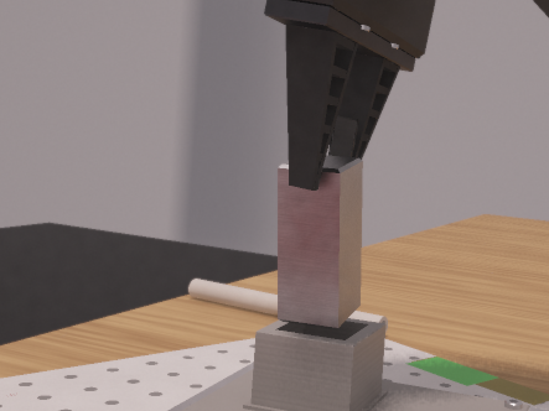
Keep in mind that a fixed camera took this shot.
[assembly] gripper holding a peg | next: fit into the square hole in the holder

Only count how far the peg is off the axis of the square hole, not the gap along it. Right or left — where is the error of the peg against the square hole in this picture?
Left

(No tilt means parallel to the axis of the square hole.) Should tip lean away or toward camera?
toward

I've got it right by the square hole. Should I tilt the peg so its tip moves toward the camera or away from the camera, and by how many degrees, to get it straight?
Tip toward the camera, 8°

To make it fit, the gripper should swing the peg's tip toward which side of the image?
Left

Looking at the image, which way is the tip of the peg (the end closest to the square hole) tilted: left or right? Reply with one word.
right

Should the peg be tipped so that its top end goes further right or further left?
right
